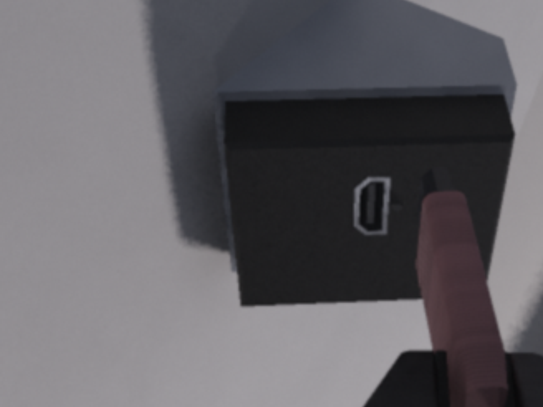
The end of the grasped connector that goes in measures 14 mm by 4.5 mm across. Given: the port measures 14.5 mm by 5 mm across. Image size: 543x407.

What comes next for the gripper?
Move the grasped connector 11.7 mm to the left and 16.2 mm further from the camera. Then push it straight in.
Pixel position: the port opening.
(371, 206)
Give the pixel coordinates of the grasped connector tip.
(431, 195)
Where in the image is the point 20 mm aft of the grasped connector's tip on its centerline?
(450, 279)
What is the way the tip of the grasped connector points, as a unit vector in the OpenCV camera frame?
[-0.11, -0.72, 0.68]
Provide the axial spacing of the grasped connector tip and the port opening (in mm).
15.1
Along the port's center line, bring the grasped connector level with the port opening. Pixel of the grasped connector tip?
(421, 139)
